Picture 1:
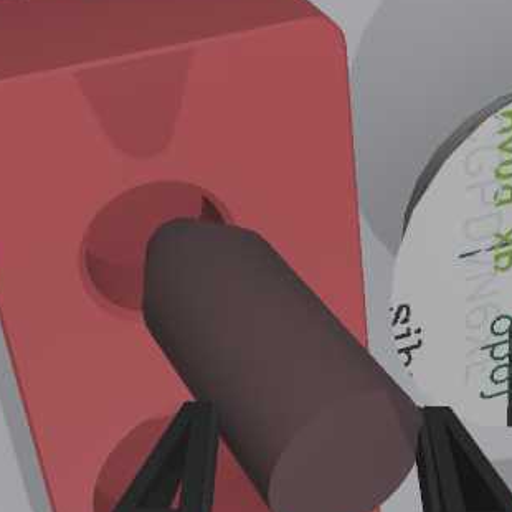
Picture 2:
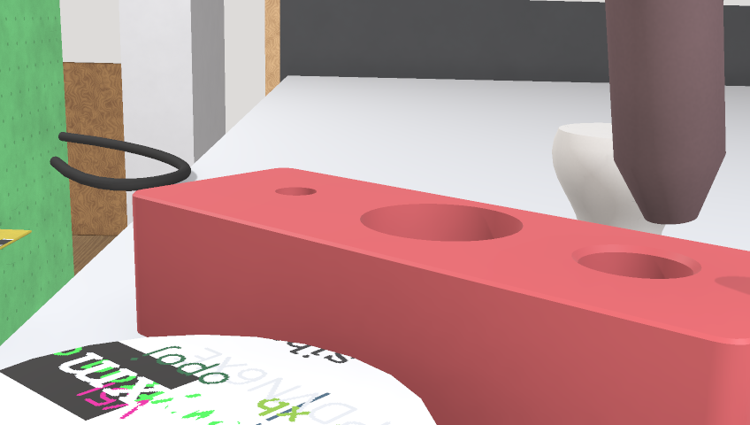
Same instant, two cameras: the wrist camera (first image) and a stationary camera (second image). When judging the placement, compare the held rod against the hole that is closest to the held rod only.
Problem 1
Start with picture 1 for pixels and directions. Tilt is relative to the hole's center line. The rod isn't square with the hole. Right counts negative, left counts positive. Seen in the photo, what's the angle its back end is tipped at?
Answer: -7.0°

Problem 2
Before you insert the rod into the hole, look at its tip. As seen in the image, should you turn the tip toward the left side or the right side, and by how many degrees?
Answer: The right side, 7.0 degrees

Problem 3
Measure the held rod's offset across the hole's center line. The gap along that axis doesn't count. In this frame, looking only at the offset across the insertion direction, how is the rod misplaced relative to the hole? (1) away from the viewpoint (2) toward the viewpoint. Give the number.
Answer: 2

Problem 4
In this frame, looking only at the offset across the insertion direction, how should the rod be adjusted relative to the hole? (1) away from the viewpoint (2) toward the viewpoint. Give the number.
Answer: 1

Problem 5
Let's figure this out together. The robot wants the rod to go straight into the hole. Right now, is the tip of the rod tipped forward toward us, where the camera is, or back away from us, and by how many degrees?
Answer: Forward toward us, 6.4 degrees.

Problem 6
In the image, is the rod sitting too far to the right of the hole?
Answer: Yes
